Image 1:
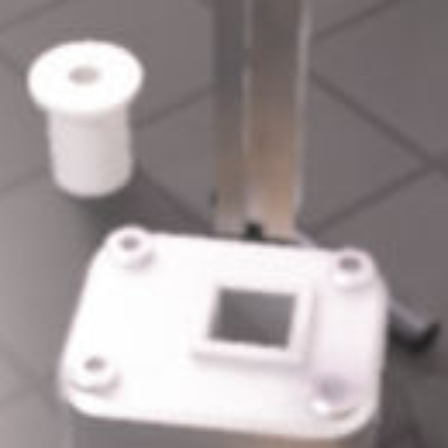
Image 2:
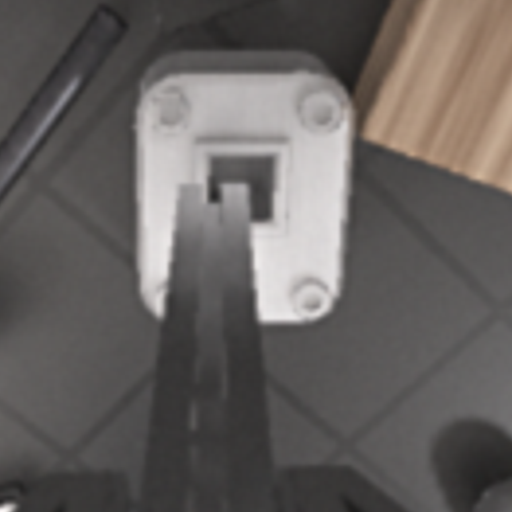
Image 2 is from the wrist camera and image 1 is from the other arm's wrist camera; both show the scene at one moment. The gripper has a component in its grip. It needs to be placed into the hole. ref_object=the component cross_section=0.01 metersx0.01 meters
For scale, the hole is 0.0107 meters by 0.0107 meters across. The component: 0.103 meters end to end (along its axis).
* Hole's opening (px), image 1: (253, 312)
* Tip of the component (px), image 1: (258, 210)
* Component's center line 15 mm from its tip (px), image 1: (260, 117)
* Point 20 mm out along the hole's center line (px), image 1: (254, 199)
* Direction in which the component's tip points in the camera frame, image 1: [0.00, 0.76, 0.65]
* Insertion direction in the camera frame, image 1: [0.02, 0.74, 0.68]
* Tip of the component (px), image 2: (212, 217)
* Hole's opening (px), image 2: (241, 191)
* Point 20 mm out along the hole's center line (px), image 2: (249, 230)
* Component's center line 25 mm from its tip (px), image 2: (211, 275)
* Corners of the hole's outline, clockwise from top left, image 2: (208, 158), (276, 157), (273, 223), (208, 224)
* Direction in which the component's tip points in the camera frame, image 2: [0.04, -0.47, 0.88]
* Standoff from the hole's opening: 13.7 mm
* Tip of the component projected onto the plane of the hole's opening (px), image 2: (209, 192)
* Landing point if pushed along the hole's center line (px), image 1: (257, 286)
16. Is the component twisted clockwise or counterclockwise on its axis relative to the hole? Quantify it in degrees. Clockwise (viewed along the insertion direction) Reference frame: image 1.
0°
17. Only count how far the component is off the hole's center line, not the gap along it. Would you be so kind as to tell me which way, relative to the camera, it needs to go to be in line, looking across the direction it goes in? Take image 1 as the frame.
Toward the camera
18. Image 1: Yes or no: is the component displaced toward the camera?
No
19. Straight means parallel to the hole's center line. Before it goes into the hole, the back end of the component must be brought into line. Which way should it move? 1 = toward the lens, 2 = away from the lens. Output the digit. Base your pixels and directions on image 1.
1
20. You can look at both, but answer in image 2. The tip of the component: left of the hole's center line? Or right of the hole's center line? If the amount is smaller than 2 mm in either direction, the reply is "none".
Left
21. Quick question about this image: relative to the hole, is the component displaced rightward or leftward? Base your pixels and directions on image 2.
It's displaced leftward.
